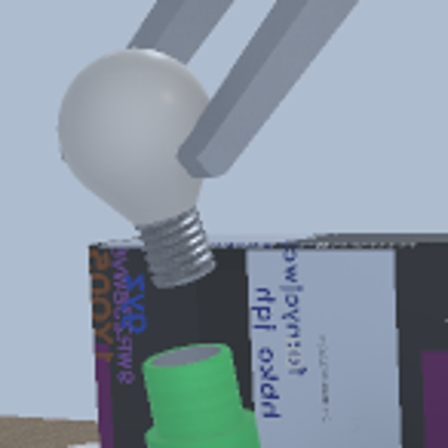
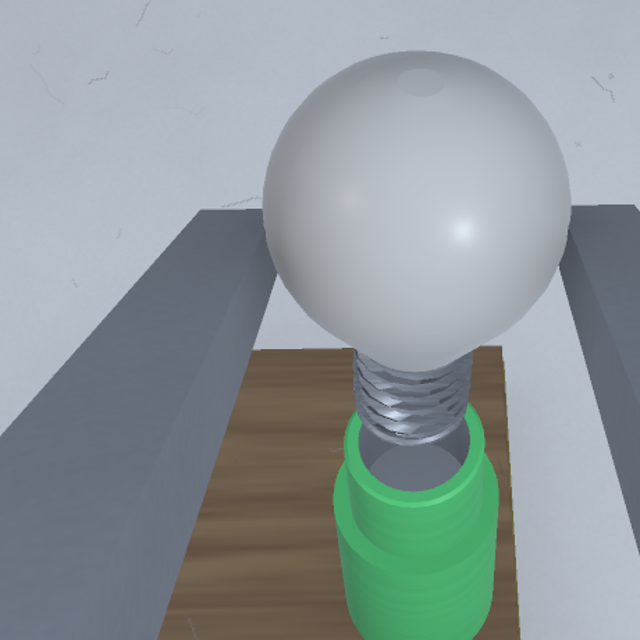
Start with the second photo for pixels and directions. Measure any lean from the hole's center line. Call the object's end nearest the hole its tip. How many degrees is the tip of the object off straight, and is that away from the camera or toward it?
7.0°, toward the camera

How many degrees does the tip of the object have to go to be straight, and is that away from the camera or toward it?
7.0°, away from the camera

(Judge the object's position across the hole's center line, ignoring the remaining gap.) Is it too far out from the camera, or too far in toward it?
Too far in toward the camera, 3.5 mm.

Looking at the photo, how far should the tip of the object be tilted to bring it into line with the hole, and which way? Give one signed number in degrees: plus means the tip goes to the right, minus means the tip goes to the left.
2.4°

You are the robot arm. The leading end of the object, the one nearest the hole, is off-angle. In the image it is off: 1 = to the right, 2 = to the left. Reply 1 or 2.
2
